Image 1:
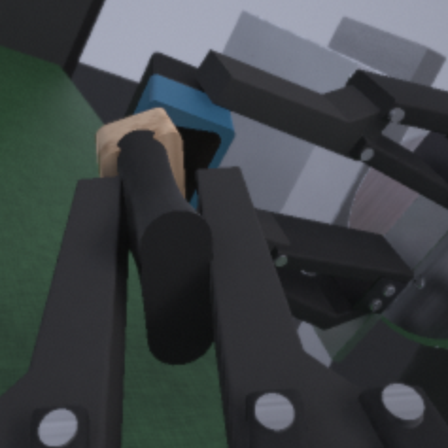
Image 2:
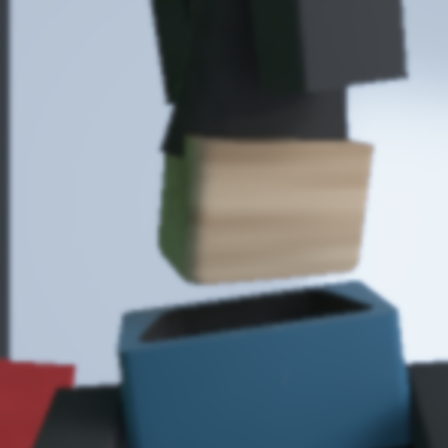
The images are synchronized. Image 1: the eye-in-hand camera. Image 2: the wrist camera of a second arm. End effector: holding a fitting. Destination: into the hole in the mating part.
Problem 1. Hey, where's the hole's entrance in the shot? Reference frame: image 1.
[167, 168]
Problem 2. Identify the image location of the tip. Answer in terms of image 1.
[133, 162]
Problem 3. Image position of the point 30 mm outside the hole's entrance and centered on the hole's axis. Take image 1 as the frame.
[168, 243]
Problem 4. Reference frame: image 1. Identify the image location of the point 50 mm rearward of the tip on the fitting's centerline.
[174, 278]
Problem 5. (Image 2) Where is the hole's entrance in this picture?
[251, 311]
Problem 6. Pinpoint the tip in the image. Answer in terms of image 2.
[247, 262]
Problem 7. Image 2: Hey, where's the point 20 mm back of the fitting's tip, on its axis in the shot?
[262, 124]
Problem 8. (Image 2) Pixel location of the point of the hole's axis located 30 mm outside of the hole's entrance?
[223, 87]
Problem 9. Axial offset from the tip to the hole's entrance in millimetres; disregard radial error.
5.0 mm
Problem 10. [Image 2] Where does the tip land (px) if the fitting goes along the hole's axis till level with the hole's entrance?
[252, 296]
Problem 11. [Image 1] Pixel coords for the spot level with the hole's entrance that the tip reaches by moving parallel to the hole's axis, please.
[134, 152]
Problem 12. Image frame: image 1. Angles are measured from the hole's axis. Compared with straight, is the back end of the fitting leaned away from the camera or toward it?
Toward the camera
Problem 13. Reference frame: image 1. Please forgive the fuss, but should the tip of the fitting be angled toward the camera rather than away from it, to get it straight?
Yes
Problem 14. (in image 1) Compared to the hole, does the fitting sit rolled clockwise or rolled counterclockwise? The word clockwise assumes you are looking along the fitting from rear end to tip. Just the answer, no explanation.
Counterclockwise
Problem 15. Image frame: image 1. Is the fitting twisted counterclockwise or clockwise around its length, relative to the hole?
Counterclockwise
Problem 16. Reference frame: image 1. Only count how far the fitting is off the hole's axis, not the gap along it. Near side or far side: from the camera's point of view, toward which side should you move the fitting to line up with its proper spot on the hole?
Far side
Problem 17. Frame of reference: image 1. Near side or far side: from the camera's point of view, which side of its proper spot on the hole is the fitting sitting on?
Near side
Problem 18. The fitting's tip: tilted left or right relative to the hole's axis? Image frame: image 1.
Left
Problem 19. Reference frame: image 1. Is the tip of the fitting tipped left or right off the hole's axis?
Left
